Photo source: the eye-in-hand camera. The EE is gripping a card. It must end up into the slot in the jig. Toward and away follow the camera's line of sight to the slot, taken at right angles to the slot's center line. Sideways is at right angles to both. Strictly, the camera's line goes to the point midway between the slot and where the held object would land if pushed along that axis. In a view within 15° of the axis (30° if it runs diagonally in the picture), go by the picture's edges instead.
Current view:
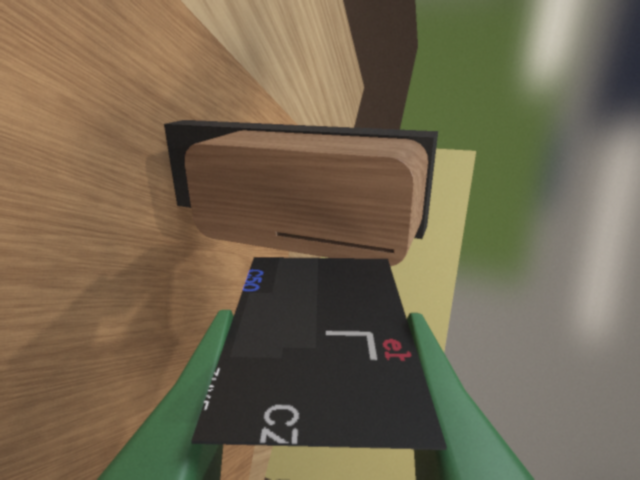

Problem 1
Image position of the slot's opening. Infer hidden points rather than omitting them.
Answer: [331, 242]

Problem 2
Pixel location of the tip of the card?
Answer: [320, 258]

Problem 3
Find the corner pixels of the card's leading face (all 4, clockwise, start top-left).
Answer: [257, 256], [384, 258], [384, 260], [257, 258]

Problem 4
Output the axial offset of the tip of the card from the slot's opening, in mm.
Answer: 17.8 mm

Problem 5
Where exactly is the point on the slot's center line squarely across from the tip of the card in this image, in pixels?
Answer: [317, 259]

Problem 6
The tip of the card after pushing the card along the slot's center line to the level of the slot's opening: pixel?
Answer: [335, 241]

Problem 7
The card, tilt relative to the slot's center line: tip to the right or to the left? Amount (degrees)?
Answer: Left, 17 degrees

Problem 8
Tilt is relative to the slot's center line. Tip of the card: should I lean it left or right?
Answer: Right.

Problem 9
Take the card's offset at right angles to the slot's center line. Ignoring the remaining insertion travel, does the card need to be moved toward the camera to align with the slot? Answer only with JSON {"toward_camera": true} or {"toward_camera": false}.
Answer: {"toward_camera": false}

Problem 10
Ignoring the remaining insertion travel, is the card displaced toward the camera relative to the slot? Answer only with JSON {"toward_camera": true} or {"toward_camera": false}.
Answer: {"toward_camera": true}
